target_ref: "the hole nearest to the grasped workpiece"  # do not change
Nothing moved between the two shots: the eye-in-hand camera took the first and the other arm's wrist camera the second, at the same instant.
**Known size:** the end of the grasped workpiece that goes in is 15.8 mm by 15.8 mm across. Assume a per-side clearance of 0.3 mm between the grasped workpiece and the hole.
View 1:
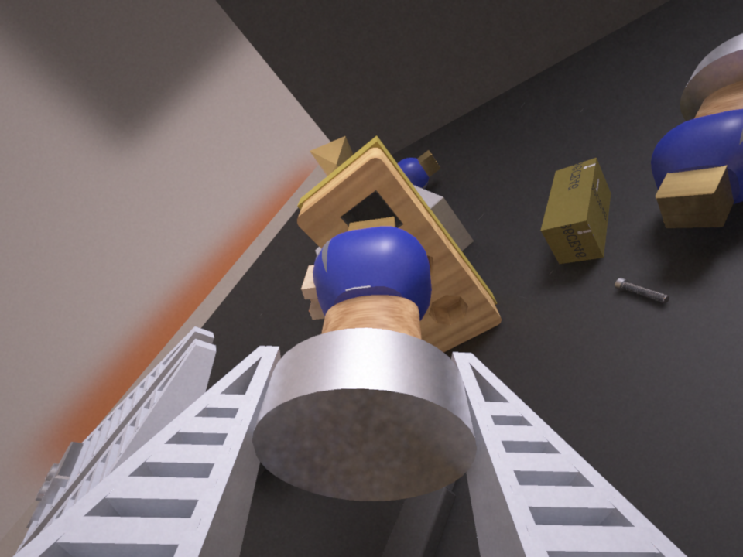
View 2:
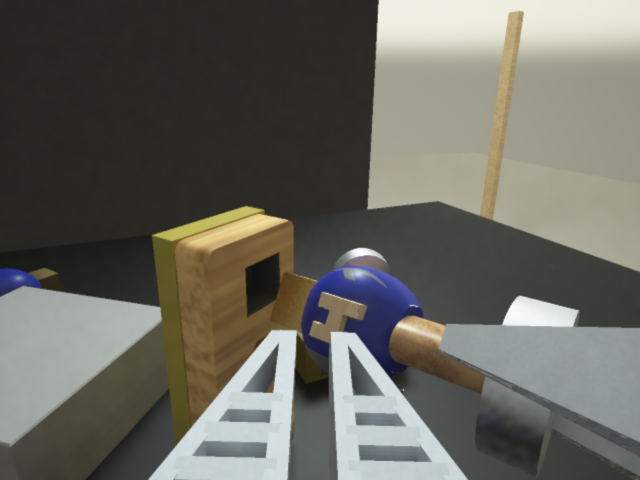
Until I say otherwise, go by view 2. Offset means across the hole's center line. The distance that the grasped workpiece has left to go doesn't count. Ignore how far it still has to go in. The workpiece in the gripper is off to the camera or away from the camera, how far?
Away from the camera, 1.1 mm.
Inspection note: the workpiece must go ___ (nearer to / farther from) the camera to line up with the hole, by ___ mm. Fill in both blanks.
Nearer to, 1.1 mm
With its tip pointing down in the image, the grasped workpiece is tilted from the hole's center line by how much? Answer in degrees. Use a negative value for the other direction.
-1.1
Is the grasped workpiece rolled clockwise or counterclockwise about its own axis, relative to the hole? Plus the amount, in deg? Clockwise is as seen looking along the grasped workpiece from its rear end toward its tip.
clockwise, 28.1°
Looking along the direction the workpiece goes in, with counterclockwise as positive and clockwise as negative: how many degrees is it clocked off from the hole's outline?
-28.1°
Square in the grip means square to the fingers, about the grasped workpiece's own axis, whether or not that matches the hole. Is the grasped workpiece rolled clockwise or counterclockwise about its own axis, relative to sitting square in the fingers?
counterclockwise
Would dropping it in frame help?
No
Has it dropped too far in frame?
Yes
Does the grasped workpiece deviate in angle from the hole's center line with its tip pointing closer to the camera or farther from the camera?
farther
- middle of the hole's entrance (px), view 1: (371, 220)
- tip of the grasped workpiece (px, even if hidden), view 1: (375, 238)
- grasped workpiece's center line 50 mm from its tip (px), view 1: (369, 337)
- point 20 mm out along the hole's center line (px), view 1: (372, 245)
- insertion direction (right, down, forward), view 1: [0.00, -0.57, 0.82]
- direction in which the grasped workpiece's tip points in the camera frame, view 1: [0.04, -0.59, 0.81]
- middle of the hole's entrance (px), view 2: (263, 283)
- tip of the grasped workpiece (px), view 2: (290, 298)
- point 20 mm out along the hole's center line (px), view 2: (313, 299)
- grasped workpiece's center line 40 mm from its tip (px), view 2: (402, 337)
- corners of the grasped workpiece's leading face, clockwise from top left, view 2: (283, 272), (309, 279), (296, 322), (269, 319)
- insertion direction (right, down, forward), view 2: [-0.84, -0.19, 0.51]
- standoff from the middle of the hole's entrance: 11.2 mm
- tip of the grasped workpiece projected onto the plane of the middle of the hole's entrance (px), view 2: (263, 289)
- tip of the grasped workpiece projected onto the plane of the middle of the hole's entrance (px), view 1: (375, 224)
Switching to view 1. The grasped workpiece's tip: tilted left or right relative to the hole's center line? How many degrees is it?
right, 2.2°
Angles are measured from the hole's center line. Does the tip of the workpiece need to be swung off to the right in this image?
No.
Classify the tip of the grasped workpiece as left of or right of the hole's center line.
right
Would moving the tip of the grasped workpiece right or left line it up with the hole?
left
